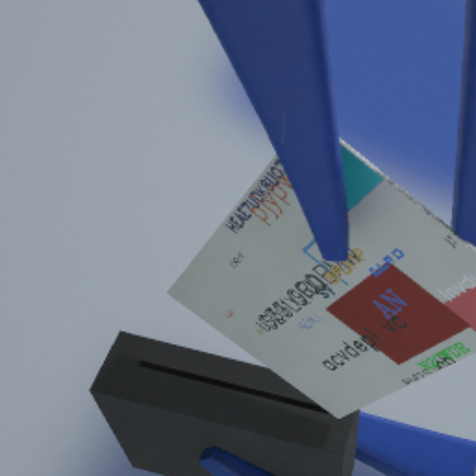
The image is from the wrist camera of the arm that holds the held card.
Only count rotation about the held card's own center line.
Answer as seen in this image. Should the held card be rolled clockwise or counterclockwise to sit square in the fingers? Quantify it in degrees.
Counterclockwise, 29°
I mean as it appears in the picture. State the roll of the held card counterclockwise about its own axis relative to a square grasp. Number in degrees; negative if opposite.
-29
